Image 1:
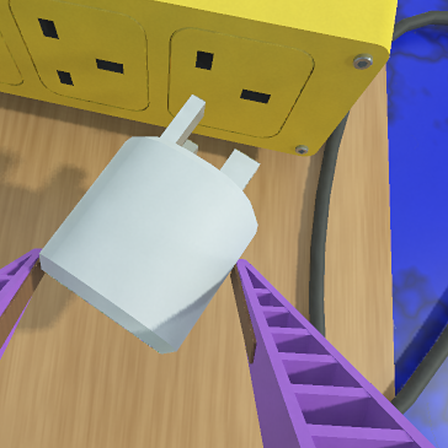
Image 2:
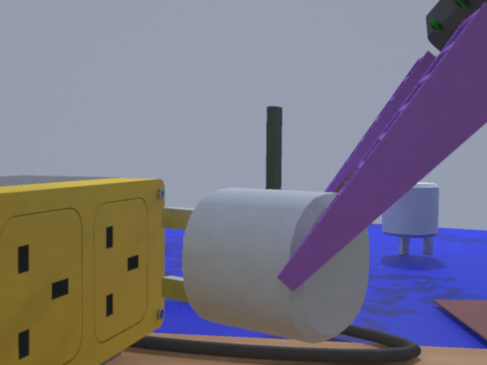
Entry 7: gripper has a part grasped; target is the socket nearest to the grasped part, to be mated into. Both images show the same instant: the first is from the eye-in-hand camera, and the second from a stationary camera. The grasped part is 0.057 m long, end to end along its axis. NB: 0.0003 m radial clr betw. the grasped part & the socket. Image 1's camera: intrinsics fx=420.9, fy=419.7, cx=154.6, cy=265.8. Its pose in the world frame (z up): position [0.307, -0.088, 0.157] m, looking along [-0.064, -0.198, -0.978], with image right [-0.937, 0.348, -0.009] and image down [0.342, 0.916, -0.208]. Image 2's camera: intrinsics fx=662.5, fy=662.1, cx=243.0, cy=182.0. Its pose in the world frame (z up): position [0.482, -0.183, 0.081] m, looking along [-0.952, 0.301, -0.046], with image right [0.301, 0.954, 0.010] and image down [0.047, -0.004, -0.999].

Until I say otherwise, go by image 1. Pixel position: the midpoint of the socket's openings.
[230, 91]
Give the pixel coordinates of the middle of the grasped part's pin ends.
[224, 144]
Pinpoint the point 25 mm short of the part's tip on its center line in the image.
[173, 214]
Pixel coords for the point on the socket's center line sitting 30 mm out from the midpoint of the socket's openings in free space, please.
[210, 180]
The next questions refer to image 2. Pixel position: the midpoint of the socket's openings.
[123, 266]
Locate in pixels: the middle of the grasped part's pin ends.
[185, 248]
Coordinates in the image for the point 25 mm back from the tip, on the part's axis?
[246, 255]
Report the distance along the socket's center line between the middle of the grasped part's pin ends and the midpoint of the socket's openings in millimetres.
21.9 mm
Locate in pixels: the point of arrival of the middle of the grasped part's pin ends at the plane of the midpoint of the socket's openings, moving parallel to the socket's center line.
[124, 244]
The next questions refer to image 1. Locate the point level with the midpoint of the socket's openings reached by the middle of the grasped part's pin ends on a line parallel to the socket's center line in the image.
[239, 77]
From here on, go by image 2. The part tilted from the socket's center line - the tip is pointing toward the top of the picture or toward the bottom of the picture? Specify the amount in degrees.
3 degrees up
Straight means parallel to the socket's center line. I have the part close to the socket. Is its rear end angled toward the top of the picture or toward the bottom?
Bottom
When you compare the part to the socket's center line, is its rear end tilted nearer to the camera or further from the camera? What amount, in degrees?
21 degrees nearer
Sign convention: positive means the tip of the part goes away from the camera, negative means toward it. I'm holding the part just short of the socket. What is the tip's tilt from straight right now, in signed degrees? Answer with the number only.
21
